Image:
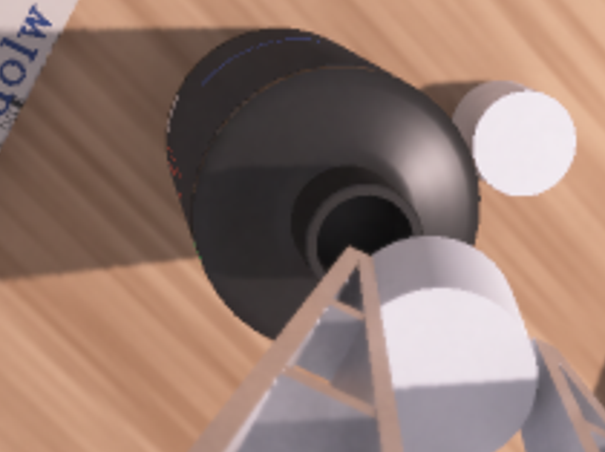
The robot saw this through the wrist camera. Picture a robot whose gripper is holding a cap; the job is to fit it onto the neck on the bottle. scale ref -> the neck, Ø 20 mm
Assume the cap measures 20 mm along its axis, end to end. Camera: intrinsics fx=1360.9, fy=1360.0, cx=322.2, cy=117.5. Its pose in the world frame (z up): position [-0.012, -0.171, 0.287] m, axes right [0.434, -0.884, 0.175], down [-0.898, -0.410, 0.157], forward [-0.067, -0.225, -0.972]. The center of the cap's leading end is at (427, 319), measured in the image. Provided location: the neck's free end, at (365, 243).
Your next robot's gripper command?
Swing the cap's back end 10° to the right and 5° toward the top of the picture, pivoting on its leading end. Move the cap 1.1 mm to the left and 1.4 mm toward the top of the picture. Then slide it straight on.
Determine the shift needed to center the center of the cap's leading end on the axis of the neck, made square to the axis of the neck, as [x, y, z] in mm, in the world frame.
[0.8, 1.6, 0.0]
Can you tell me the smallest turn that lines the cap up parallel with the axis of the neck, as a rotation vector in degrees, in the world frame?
[7, 9, 0]
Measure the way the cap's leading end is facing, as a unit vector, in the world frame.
[0.15, -0.12, -0.98]
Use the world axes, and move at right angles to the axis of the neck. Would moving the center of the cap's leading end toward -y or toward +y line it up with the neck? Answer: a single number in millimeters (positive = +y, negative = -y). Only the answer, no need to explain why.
+1.6
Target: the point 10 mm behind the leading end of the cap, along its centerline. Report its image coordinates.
(433, 348)
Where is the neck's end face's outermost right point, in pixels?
(421, 241)
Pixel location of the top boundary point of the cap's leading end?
(429, 235)
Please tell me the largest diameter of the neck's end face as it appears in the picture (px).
116
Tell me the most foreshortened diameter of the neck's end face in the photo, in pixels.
110
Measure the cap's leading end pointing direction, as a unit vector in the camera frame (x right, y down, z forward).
[0.00, -0.24, 0.97]
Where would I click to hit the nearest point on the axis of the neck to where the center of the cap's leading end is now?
(420, 309)
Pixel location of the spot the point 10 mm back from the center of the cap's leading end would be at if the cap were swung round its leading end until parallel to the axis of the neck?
(446, 341)
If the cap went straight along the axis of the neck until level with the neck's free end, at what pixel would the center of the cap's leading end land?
(371, 251)
